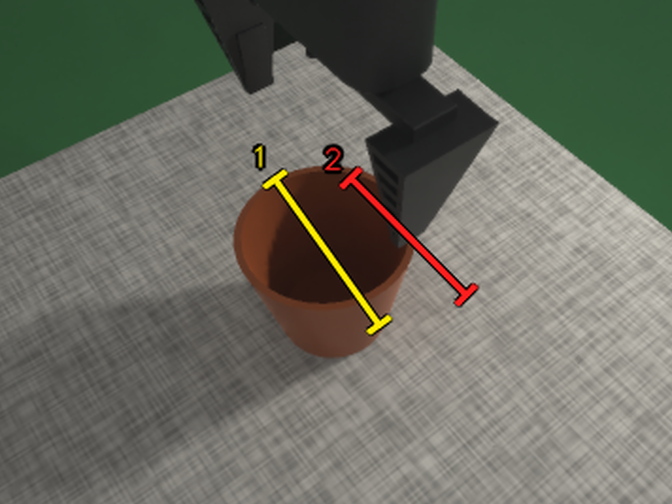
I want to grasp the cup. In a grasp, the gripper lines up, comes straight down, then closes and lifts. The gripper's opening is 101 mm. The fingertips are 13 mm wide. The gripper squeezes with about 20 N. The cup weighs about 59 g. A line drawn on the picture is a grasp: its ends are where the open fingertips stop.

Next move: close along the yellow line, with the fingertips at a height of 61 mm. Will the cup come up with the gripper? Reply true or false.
true
